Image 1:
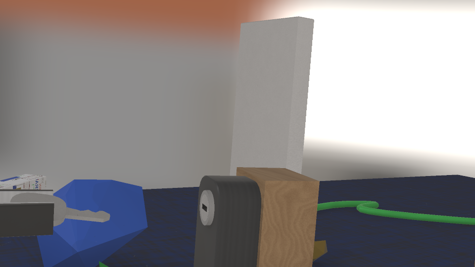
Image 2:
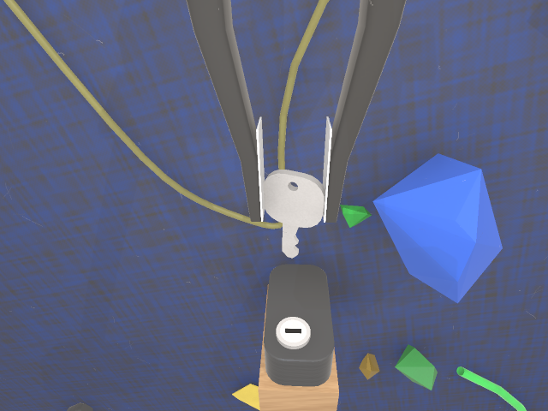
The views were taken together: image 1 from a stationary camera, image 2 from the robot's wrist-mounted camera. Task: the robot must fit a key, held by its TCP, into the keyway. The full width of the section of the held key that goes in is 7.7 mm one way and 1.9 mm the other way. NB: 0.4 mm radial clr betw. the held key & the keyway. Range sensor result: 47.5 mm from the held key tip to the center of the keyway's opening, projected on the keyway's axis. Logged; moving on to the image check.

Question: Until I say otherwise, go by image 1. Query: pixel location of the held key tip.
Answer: [109, 217]

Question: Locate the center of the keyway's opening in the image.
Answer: [204, 207]

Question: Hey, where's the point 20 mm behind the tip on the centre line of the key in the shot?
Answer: [66, 212]

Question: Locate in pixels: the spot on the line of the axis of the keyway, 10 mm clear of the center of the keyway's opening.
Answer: [185, 207]

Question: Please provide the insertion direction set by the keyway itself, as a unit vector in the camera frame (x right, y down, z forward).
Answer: [0.94, 0.04, 0.35]

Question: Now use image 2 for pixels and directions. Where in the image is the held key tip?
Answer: [290, 256]

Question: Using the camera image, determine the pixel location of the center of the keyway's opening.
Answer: [293, 330]

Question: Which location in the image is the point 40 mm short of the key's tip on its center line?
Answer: [294, 183]

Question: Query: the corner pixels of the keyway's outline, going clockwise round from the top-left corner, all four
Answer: [285, 328], [301, 328], [301, 333], [285, 332]

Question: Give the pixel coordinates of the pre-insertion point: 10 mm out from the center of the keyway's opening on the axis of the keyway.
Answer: [293, 318]

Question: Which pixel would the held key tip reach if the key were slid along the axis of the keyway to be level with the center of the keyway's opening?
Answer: [290, 324]

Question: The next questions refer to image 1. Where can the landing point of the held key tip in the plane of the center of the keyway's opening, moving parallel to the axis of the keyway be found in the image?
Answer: [204, 215]

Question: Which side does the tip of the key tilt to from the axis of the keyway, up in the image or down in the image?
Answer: down

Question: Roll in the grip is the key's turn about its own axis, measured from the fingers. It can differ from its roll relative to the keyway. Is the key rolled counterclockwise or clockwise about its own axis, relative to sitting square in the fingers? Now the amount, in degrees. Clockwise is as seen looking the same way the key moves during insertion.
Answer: clockwise, 17°

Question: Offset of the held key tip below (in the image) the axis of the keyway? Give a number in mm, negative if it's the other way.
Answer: 4.1

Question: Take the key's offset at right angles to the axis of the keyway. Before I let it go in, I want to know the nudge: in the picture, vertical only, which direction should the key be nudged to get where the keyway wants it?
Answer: Up

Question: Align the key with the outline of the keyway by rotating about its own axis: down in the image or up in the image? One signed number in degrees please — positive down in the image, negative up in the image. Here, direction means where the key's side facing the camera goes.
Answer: -17
